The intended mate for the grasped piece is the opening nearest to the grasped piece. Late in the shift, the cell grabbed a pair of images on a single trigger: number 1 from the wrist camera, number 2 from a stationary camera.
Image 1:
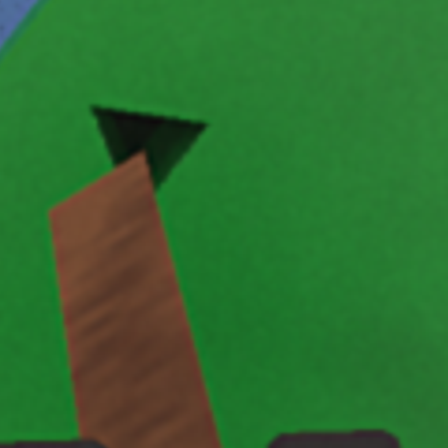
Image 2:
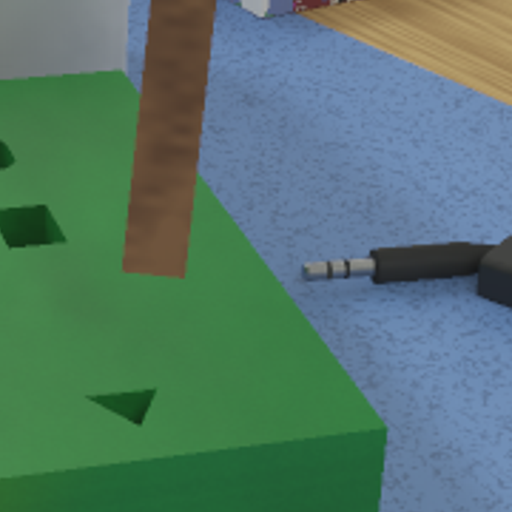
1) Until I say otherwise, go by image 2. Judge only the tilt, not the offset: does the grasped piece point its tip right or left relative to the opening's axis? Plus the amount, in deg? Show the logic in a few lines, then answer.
Tip at (153, 271)
30 mm back along its center line: (177, 54)
If it were straight, that would be at (162, 69)
The difference has a component of 14.2 px right
At about 7.53 px/mm, that's 14.2 / 7.53 = 1.9 mm
Its rear end leans asin(1.9 / 30) = 4° that way, so its tip points left
Final answer: 4 degrees left
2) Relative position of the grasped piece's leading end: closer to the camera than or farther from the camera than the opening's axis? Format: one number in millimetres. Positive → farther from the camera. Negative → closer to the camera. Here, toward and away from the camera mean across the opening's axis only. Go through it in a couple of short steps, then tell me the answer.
Tip at (153, 271), opening at (127, 403)
Gap along the axis ≈ 22.0 mm
Pushed straight in, it lands at (146, 407)
Its miss has a component of 3.4 px closer to the camera
Scale that way ≈ 3.66 px/mm
Offset = 3.4 / 3.66 = 0.9 mm
Final answer: -0.9
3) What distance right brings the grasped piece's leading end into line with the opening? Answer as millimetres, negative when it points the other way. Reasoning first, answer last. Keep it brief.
Tip at (153, 271), opening at (127, 403)
Gap along the axis ≈ 22.0 mm
Pushed straight in, it lands at (146, 407)
Its miss has a component of 19.6 px right
Scale that way ≈ 7.03 px/mm
Offset = 19.6 / 7.03 = 2.8 mm
Final answer: -2.8
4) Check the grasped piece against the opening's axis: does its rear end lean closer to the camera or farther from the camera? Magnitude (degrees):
15 degrees farther
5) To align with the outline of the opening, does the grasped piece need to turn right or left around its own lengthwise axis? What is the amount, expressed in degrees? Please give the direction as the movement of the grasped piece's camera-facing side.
41 degrees left
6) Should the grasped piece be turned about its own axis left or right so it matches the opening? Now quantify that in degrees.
41 degrees left
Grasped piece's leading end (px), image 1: (113, 206)
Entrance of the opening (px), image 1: (144, 149)
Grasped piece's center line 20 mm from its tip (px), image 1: (141, 335)
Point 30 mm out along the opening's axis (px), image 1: (152, 217)
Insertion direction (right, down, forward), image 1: [0.06, 0.01, 1.00]
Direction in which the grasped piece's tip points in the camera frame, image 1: [-0.03, -0.23, 0.97]
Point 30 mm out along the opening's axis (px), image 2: (135, 214)
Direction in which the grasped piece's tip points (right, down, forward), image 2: [-0.10, 0.97, 0.24]
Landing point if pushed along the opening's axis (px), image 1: (112, 157)
